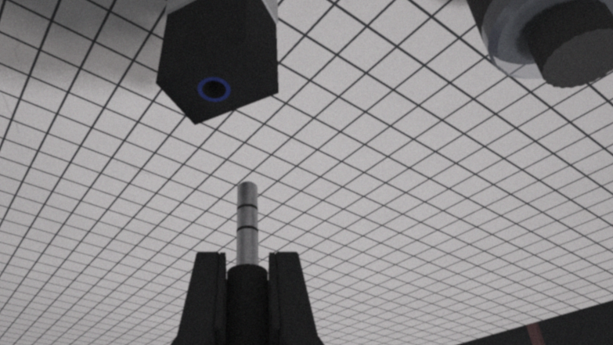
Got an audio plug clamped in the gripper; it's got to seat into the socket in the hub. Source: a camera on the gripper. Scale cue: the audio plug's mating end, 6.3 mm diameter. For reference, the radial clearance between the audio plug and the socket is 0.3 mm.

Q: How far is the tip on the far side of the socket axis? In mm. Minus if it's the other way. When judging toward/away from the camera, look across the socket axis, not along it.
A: +24.9
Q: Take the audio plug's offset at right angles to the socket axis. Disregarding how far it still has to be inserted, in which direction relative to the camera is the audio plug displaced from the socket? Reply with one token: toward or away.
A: away
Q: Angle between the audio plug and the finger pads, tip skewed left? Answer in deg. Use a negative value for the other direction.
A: 0.0
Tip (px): (247, 185)
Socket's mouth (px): (214, 89)
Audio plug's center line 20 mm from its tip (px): (247, 241)
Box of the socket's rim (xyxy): [202, 80, 226, 98]
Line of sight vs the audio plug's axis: 54.5 deg
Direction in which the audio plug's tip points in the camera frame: [0.00, -0.83, 0.56]
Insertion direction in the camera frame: [0.01, -0.83, 0.56]
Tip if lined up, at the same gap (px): (211, 130)
